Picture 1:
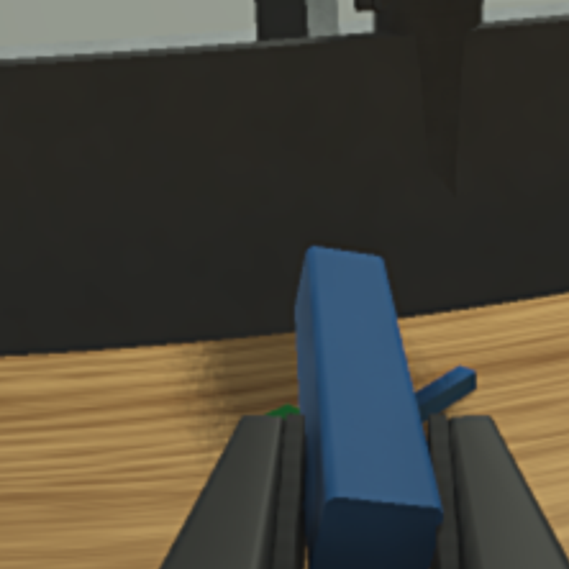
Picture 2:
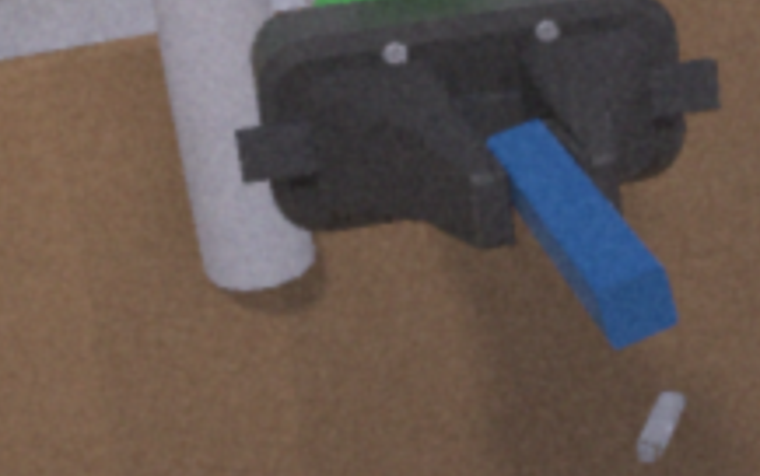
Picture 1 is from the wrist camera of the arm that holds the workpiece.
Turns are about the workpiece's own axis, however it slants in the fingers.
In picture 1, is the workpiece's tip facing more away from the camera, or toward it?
away
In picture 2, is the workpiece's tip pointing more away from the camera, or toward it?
toward
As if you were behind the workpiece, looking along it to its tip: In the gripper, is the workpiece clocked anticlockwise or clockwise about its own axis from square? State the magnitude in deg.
clockwise, 11°
